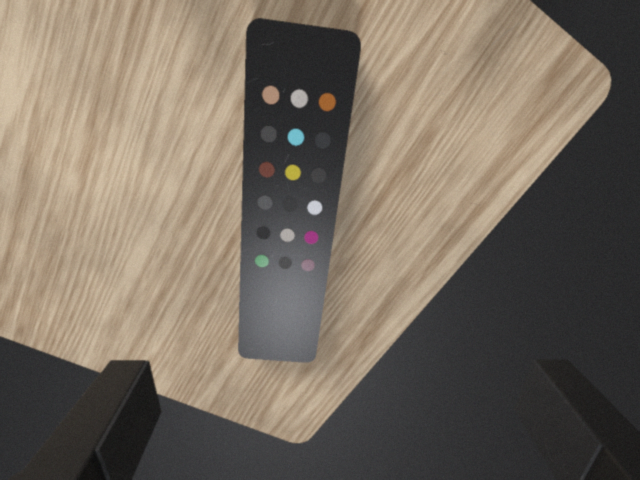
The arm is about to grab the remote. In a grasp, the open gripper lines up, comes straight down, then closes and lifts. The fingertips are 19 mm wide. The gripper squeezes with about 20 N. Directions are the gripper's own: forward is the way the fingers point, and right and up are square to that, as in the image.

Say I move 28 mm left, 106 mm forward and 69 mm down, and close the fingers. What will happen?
It's held firmly, and lifts cleanly.

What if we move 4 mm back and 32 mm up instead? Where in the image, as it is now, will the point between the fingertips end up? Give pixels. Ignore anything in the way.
(351, 296)

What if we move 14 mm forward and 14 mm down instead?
(336, 383)
